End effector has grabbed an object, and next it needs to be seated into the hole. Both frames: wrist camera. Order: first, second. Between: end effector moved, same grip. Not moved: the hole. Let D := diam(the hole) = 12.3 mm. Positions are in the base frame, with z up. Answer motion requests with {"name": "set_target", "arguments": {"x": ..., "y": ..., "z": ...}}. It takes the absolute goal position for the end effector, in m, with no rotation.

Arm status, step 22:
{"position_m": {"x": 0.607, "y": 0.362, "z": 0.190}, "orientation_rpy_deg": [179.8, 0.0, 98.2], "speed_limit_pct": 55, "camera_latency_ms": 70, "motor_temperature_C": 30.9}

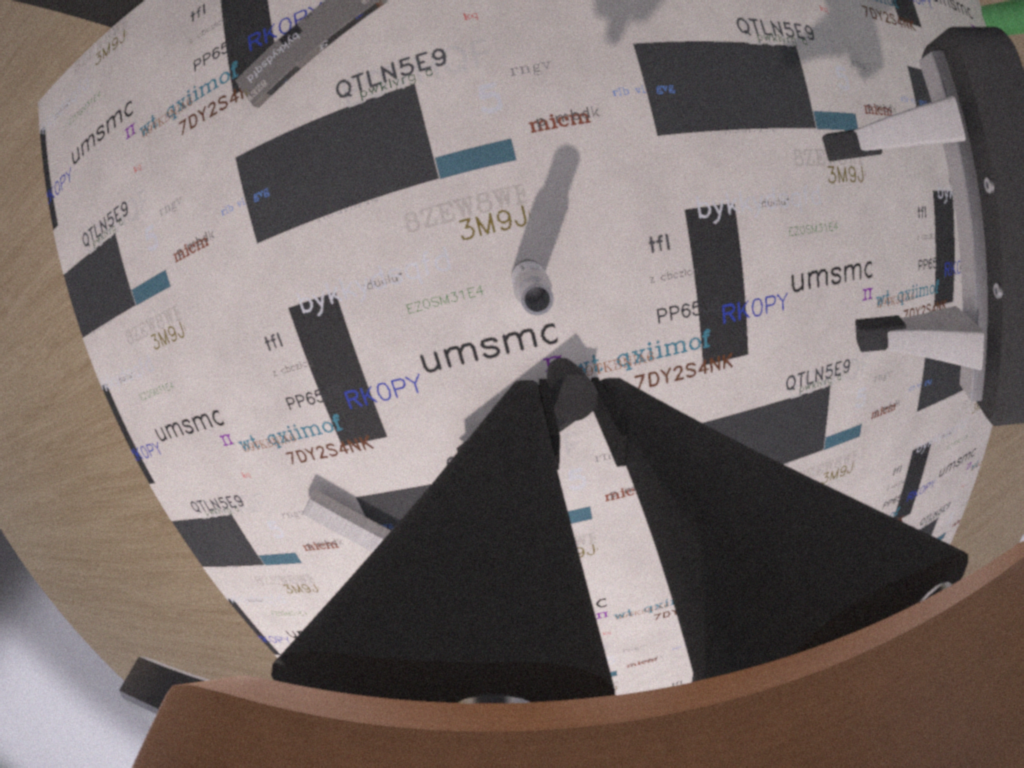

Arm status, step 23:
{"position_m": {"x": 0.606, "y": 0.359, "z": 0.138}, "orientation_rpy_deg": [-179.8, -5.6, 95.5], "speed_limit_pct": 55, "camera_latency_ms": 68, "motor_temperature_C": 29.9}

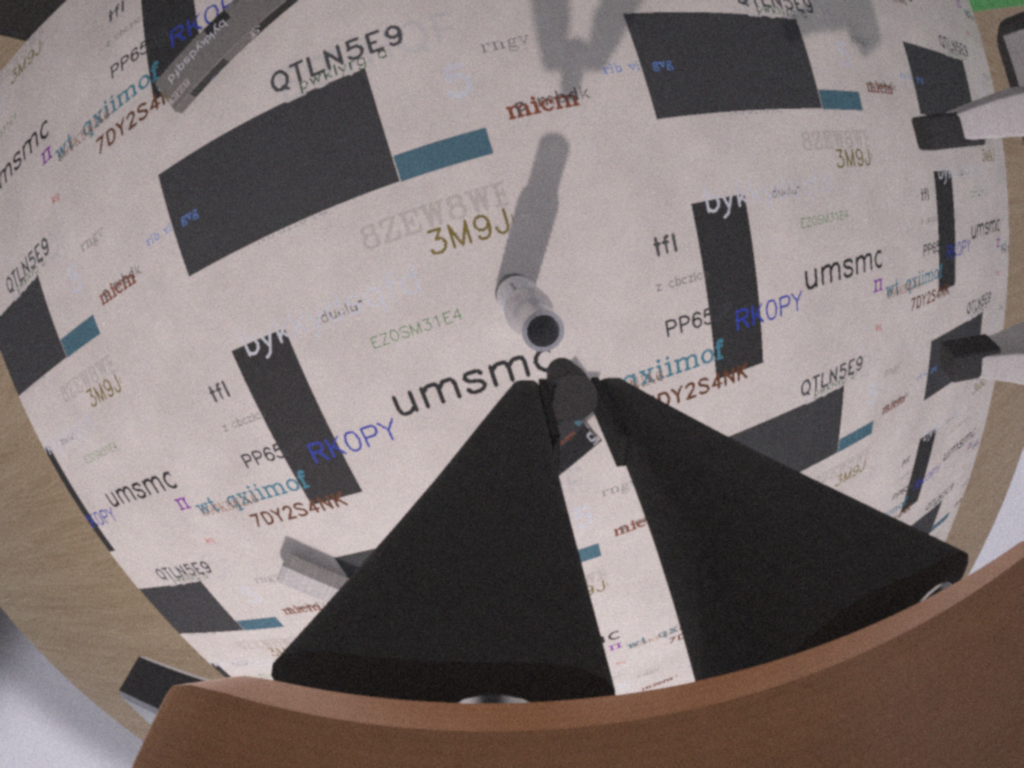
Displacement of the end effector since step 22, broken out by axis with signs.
{"x": -0.001, "y": -0.003, "z": -0.052}
